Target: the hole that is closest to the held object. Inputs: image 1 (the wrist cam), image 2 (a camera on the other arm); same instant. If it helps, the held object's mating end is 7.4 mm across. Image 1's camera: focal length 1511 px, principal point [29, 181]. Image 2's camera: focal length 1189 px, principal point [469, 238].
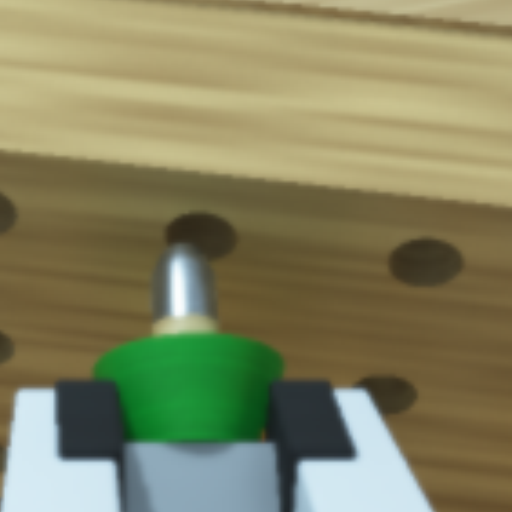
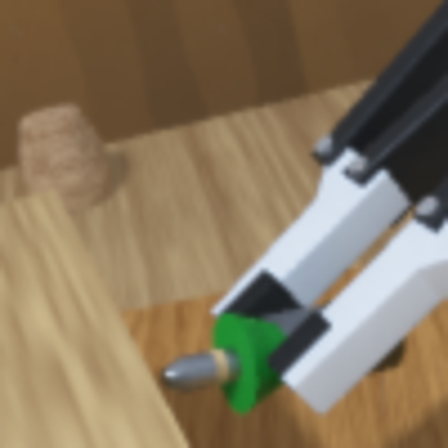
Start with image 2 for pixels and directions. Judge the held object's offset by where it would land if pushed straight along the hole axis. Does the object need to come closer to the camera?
No.
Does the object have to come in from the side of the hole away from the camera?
No
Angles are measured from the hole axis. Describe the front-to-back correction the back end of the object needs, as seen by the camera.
Leaning toward the camera
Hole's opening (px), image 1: [200, 237]
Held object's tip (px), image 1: [181, 251]
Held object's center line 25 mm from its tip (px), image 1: [193, 464]
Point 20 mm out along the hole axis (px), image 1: [189, 376]
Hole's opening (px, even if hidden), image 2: [147, 384]
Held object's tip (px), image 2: [166, 378]
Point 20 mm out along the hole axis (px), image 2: [242, 348]
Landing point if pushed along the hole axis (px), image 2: [148, 385]
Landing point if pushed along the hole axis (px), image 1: [183, 228]
